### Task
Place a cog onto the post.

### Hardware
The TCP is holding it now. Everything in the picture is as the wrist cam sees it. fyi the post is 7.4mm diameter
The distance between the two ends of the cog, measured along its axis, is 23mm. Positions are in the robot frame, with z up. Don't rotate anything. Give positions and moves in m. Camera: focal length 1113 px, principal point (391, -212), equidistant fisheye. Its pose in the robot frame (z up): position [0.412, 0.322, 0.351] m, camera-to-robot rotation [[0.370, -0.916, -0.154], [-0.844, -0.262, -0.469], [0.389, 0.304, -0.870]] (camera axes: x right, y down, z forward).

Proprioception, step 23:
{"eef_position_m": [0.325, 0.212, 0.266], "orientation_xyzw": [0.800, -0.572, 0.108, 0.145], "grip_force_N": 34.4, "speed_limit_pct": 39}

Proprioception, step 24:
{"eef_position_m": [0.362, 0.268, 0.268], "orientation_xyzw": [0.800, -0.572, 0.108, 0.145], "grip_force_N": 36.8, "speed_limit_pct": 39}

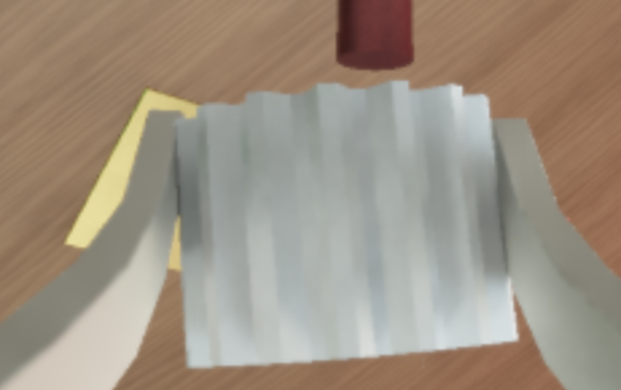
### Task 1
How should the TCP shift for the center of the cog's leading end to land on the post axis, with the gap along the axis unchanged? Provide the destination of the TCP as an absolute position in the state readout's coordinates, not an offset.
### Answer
[0.364, 0.265, 0.270]
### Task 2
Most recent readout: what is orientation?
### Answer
[0.800, -0.572, 0.108, 0.145]
